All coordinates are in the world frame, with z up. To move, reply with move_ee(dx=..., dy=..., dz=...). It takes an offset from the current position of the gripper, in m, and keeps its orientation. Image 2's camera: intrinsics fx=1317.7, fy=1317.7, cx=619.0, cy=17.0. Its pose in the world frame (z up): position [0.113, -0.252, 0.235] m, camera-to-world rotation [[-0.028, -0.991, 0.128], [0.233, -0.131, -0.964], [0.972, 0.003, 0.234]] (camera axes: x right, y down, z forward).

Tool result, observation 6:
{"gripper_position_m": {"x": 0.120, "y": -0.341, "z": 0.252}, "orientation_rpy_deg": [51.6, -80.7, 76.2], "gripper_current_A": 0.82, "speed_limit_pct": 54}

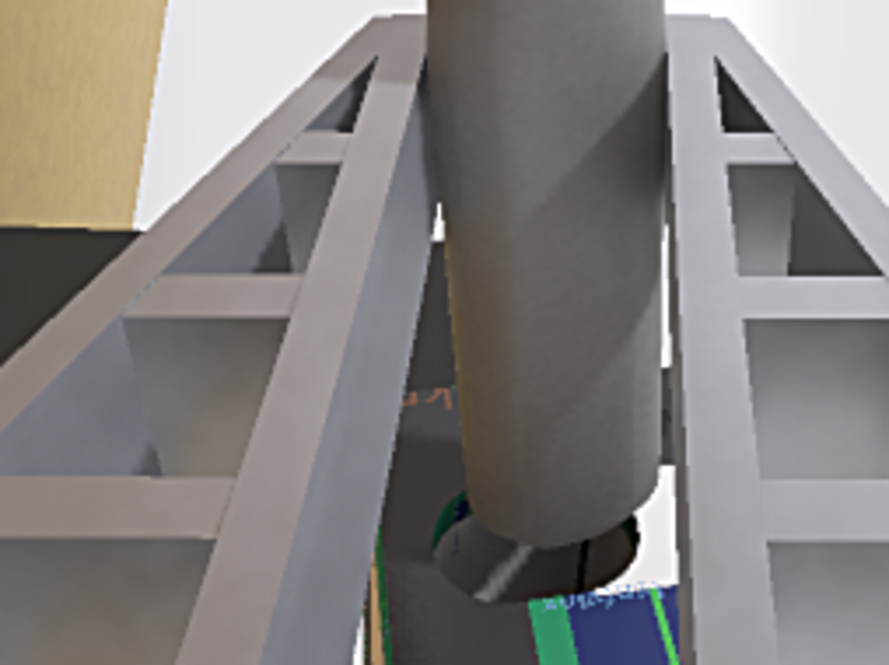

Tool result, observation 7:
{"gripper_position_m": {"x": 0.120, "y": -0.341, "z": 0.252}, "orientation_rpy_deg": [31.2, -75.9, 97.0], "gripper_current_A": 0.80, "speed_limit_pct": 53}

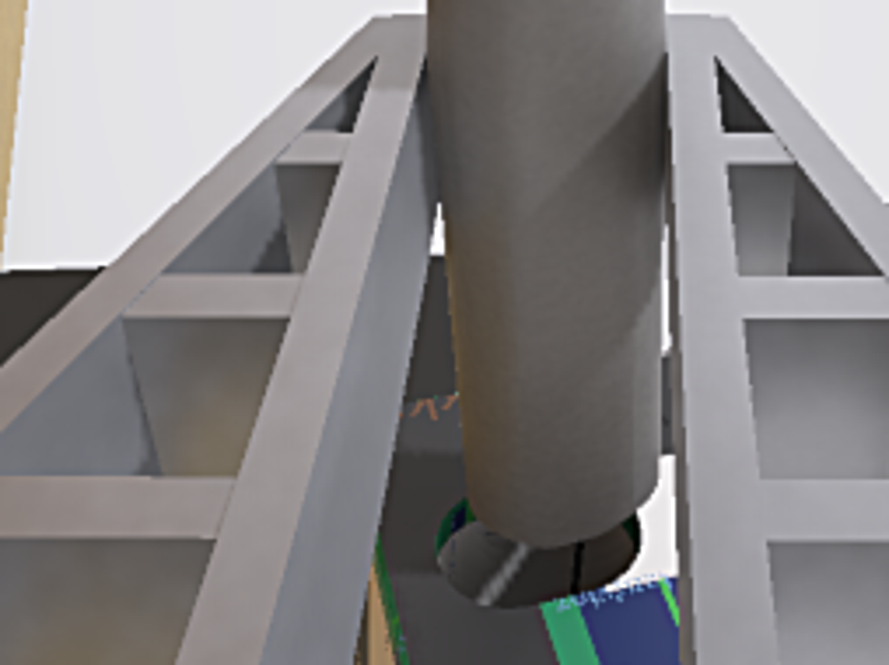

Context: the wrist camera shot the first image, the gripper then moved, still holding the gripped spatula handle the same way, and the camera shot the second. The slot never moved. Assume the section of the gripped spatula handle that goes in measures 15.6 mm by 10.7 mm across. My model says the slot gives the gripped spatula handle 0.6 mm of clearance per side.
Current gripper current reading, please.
0.80 A

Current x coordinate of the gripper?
0.120
